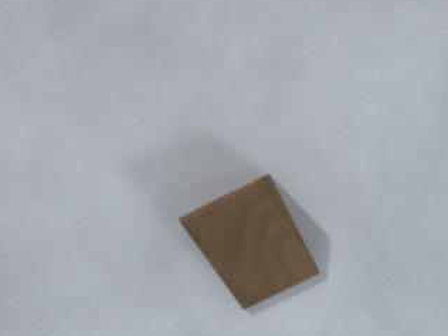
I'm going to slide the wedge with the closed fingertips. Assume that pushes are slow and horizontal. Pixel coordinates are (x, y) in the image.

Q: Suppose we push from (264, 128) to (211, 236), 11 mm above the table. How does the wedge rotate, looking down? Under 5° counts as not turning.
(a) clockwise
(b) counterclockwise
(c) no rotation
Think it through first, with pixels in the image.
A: In the image, it goes mostly down.
The center of mass is at (246, 232).
The push's line passes left of the center of mass.
Pushing down, left of the center of mass, turns it counterclockwise.
Answer: b
